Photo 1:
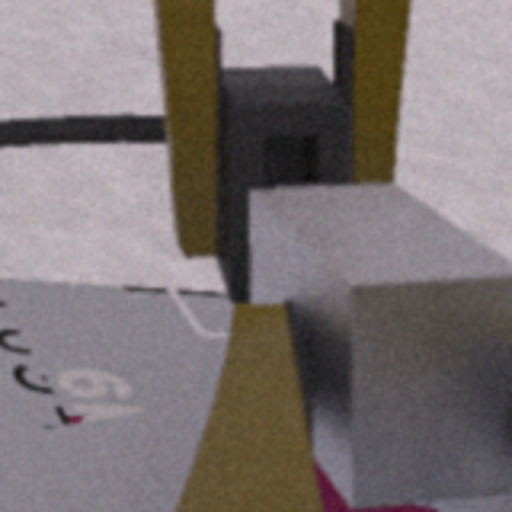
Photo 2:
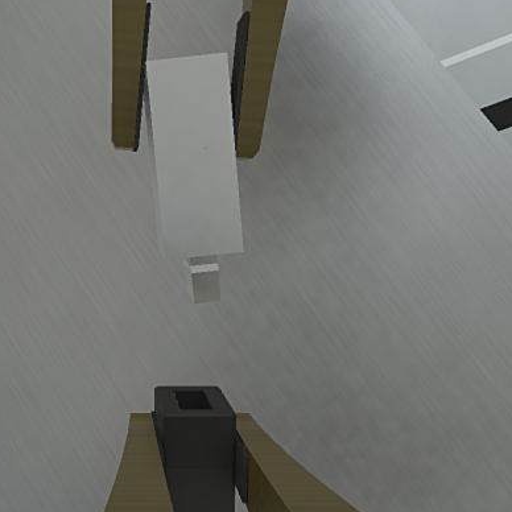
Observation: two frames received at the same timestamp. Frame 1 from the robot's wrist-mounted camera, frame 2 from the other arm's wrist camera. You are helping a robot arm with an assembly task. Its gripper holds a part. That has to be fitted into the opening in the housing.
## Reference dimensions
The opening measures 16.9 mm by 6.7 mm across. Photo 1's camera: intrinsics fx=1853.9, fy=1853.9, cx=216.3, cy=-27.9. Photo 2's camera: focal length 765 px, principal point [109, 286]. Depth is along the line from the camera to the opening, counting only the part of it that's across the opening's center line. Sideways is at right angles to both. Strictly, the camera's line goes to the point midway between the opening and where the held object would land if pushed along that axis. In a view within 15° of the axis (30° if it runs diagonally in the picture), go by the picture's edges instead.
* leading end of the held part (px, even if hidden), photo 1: [300, 254]

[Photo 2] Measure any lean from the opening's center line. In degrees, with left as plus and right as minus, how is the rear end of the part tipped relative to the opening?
+5.8°

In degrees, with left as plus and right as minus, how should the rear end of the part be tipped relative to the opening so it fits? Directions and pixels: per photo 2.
-5.8°
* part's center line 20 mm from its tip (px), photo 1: [349, 302]
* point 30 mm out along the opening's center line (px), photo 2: [194, 262]

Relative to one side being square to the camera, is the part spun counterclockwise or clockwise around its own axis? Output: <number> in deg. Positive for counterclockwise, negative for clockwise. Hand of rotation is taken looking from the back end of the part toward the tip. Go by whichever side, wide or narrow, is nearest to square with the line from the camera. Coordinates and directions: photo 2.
6.2
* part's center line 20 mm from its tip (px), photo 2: [194, 203]
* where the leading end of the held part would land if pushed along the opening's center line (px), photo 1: [275, 201]

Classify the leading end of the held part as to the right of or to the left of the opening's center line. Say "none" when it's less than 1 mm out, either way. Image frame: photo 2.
right

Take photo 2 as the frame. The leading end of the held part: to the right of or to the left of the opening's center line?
right
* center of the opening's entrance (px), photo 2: [192, 399]
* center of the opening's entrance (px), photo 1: [290, 204]
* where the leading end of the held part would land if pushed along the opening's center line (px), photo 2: [201, 399]
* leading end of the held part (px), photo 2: [202, 296]
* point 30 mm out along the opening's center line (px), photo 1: [327, 278]

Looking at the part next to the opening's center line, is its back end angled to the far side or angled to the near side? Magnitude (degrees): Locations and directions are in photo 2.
near side, 3.4°

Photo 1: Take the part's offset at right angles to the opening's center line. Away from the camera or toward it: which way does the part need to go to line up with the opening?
away

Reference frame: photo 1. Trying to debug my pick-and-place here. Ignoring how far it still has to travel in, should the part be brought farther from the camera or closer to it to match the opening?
Farther
